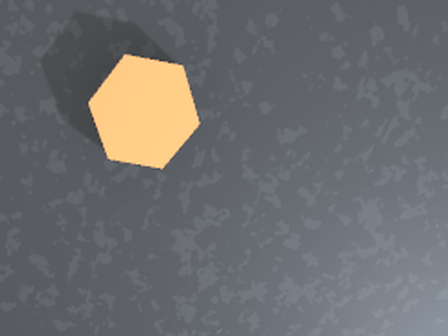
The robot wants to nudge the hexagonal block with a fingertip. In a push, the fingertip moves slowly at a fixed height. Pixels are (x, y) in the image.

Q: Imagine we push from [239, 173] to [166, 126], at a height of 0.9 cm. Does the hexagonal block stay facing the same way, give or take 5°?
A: Yes.
